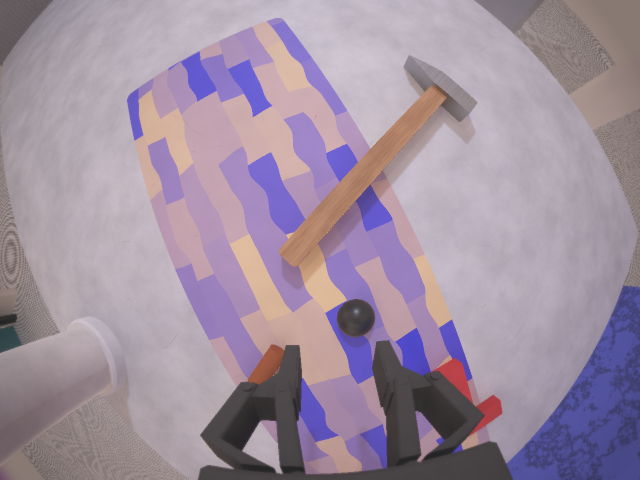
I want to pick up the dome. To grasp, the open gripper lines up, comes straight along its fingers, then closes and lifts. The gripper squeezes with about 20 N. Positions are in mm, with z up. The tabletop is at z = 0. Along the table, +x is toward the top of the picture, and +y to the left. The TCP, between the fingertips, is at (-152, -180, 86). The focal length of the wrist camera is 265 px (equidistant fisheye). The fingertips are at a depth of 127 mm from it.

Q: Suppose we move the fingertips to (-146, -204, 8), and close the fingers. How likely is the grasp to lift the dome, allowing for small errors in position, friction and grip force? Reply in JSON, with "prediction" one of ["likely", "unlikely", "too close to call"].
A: {"prediction": "likely"}

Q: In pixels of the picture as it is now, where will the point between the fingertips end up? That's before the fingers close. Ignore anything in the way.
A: (359, 313)

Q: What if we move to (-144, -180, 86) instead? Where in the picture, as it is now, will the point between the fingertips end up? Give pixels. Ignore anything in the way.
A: (338, 343)

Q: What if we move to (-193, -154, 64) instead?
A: (294, 401)

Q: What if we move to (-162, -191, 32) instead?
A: (346, 341)

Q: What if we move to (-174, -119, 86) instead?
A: (226, 388)
